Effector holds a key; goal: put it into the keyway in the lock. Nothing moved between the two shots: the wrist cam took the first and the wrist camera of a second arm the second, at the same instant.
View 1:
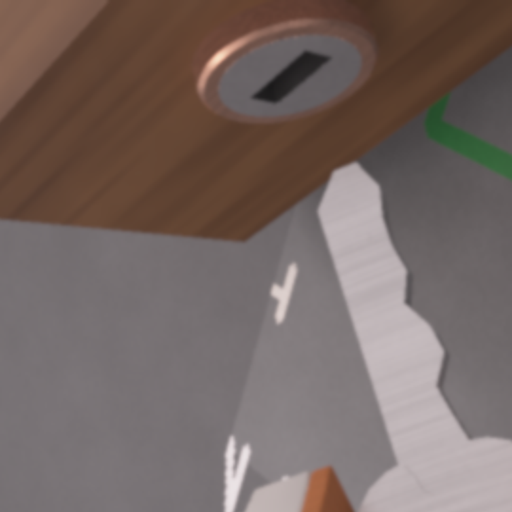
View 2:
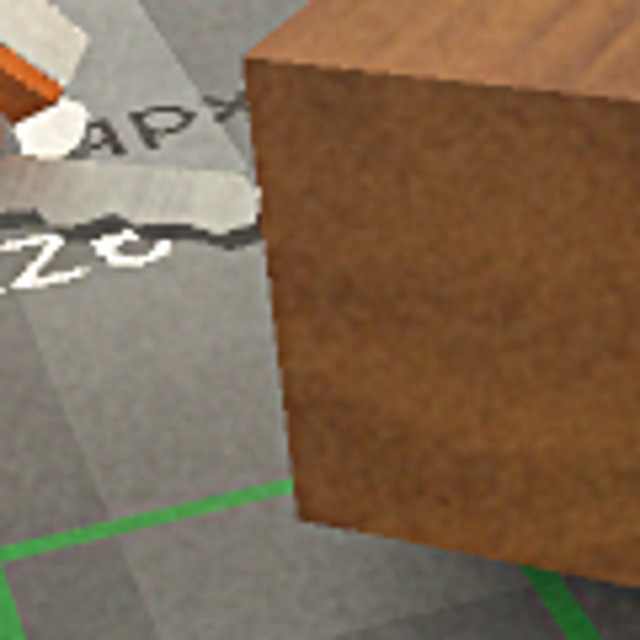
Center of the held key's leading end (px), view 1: [349, 171]
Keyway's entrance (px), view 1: [290, 77]
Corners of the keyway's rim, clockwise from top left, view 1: [249, 97], [305, 49], [332, 57], [277, 103]
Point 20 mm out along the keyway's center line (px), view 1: [348, 279]
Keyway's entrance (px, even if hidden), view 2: [336, 182]
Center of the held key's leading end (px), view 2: [263, 221]
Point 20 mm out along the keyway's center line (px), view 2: [136, 156]
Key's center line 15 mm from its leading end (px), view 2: [119, 207]
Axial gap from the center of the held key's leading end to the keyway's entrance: 8 mm
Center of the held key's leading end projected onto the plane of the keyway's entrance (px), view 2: [346, 233]
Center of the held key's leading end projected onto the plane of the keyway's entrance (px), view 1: [326, 92]
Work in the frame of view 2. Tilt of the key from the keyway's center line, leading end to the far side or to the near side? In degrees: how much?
Near side, 1.3°
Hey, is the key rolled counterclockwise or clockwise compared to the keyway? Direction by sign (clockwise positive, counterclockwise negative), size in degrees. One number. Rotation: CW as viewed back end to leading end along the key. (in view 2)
29.8
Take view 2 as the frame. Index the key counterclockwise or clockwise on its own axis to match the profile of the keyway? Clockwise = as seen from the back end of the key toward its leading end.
Counterclockwise
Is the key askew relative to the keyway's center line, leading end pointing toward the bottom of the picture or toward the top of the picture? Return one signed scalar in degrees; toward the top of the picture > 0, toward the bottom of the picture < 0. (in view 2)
2.1
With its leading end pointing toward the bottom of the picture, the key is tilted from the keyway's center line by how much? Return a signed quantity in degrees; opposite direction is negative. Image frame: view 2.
-2.1
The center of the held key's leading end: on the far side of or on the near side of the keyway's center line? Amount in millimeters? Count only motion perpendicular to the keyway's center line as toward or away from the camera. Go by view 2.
Far side, 3 mm
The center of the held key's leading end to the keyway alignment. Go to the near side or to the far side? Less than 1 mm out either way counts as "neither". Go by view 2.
Near side
